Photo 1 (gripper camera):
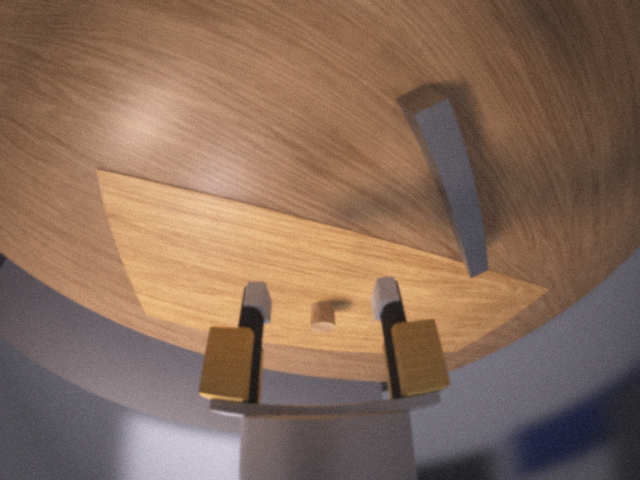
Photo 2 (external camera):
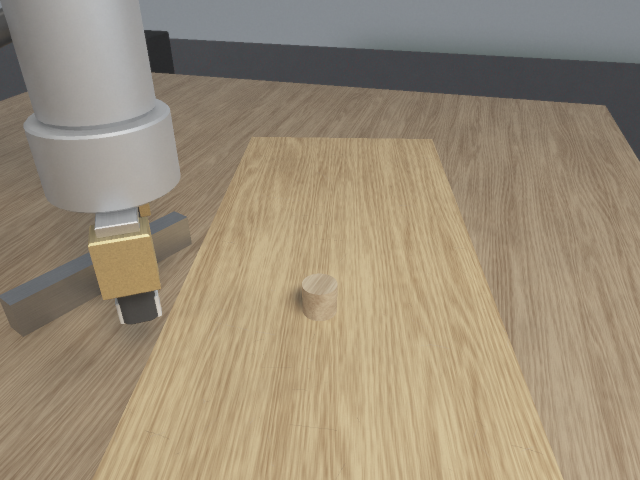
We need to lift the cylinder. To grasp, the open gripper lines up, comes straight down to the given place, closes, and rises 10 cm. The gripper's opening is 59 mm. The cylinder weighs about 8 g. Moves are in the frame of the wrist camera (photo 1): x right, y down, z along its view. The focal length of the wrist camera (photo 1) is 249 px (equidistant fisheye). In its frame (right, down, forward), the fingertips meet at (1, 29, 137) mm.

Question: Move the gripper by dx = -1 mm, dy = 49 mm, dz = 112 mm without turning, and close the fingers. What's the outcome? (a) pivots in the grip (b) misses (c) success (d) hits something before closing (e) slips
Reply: c

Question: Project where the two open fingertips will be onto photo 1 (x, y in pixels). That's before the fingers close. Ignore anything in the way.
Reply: (290, 316) and (347, 314)
